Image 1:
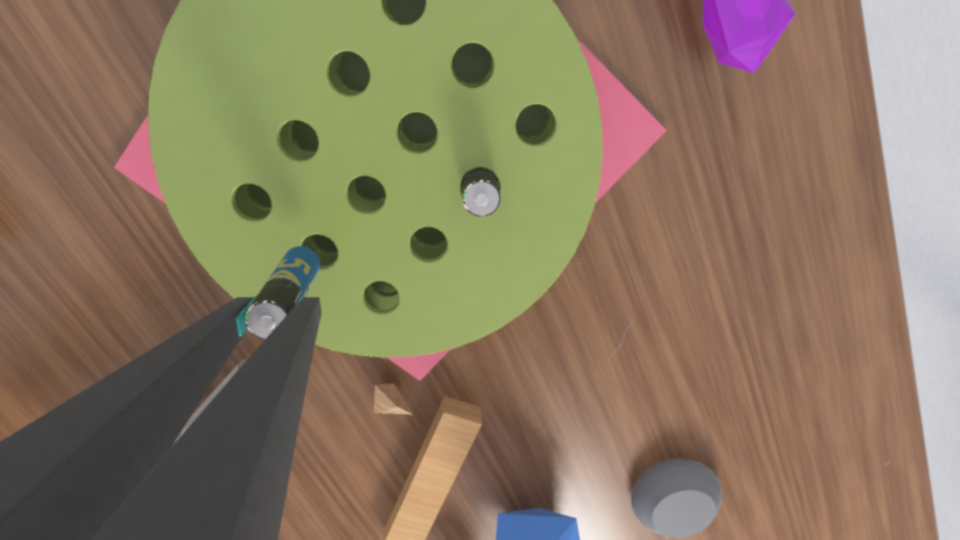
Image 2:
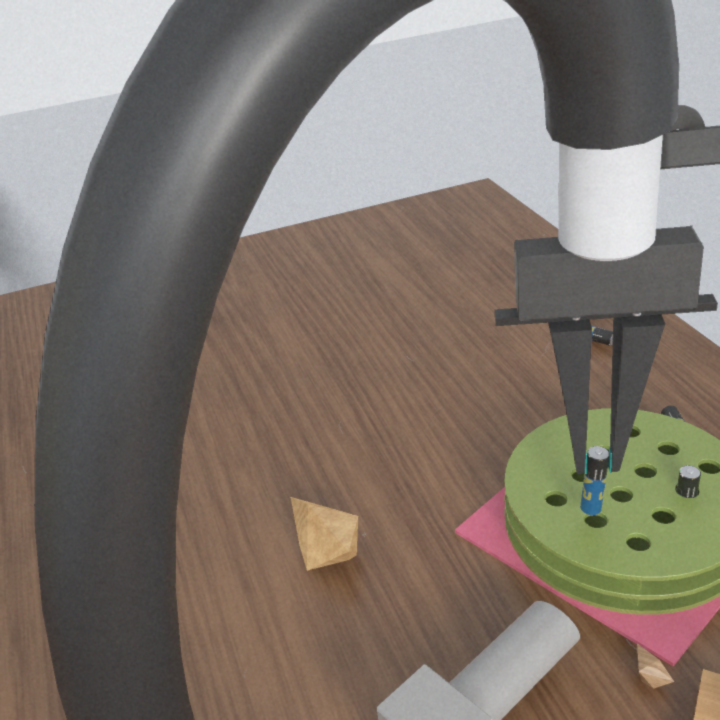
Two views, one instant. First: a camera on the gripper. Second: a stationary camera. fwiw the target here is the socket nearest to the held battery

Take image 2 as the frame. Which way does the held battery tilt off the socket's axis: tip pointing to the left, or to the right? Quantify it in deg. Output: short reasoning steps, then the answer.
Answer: Tip at (590, 508)
50 mm back along its center line: (598, 452)
If it were straight, that would be at (595, 452)
The difference has a component of 3.4 px to the right
At about 1.58 px/mm, that's 3.4 / 1.58 = 2.2 mm
Its back end leans asin(2.2 / 50) = 3° that way, so its tip points to the left
Final answer: left, 3 deg
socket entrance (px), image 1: (318, 252)
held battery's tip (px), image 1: (302, 262)
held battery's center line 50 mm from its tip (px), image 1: (267, 321)
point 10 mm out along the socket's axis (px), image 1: (312, 261)
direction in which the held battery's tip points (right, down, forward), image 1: [-0.08, -0.39, 0.92]
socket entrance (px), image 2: (595, 519)
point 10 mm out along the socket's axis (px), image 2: (596, 508)
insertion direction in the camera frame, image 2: [0.09, 0.82, 0.56]
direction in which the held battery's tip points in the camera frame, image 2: [0.05, 0.82, 0.56]
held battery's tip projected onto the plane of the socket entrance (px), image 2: (589, 519)
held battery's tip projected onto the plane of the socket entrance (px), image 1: (308, 252)
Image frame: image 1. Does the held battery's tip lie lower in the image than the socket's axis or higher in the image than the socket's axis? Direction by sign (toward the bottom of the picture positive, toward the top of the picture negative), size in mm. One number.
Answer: 0.1
